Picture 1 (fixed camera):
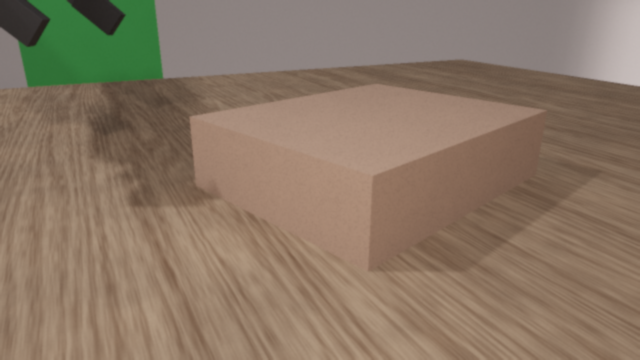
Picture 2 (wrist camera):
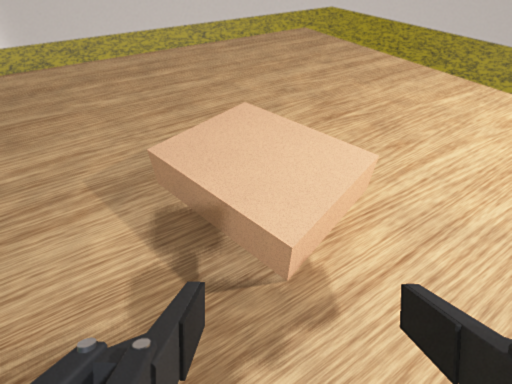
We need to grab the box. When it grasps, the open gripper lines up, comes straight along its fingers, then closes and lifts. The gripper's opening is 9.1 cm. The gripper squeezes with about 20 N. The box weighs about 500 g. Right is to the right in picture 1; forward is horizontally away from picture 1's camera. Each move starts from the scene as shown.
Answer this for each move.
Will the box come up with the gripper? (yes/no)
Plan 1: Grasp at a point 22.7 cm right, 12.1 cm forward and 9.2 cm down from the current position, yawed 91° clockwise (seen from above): no
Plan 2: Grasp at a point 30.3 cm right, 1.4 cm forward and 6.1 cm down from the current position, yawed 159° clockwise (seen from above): no
